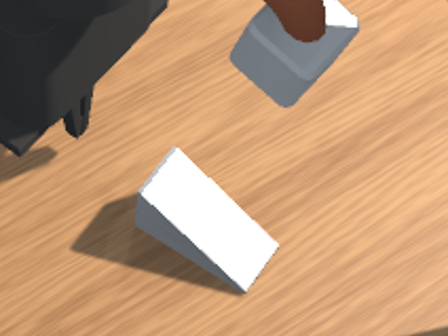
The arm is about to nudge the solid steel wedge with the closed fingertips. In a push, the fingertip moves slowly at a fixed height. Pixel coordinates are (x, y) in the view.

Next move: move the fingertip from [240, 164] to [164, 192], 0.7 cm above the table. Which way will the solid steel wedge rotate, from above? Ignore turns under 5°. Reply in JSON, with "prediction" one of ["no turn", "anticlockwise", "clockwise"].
{"prediction": "anticlockwise"}
